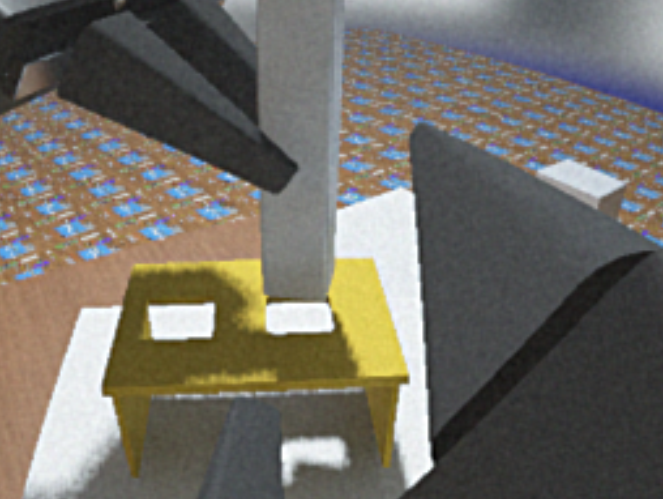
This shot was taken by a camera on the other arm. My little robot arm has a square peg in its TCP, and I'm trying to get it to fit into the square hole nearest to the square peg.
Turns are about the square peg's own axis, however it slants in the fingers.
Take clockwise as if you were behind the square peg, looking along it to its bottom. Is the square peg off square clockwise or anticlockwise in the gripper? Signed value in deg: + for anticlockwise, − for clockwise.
+9
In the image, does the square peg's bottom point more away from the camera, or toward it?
Away
